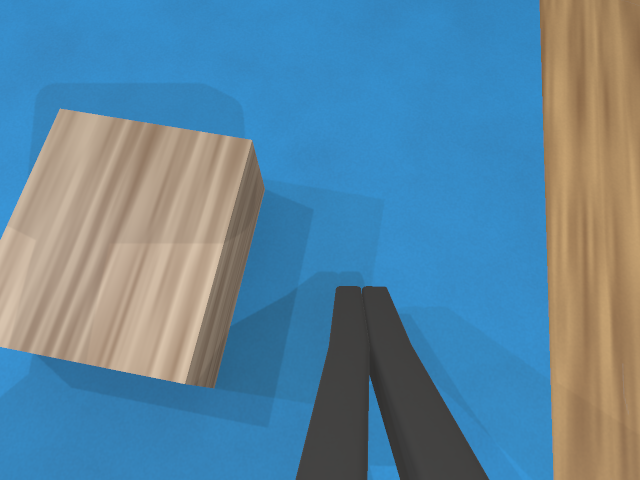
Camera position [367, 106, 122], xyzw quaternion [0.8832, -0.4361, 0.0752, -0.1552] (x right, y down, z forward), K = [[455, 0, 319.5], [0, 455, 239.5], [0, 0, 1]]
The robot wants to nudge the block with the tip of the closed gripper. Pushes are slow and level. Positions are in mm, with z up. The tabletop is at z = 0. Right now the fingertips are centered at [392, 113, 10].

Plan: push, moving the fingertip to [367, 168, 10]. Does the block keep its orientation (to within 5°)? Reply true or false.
true
